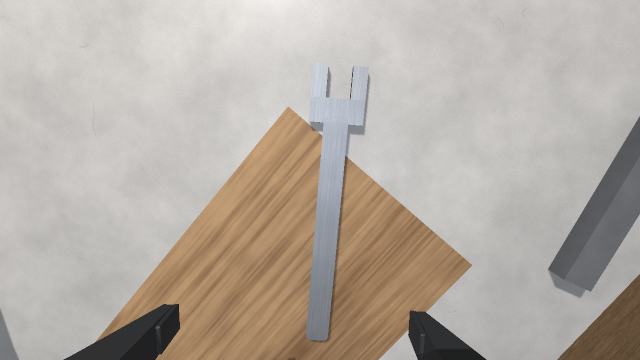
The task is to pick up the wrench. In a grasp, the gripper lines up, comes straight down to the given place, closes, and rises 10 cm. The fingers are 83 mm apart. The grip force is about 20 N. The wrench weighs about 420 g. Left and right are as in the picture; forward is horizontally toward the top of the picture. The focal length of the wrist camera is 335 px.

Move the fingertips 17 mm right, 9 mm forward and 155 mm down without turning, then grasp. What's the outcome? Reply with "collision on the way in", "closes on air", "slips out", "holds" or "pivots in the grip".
holds
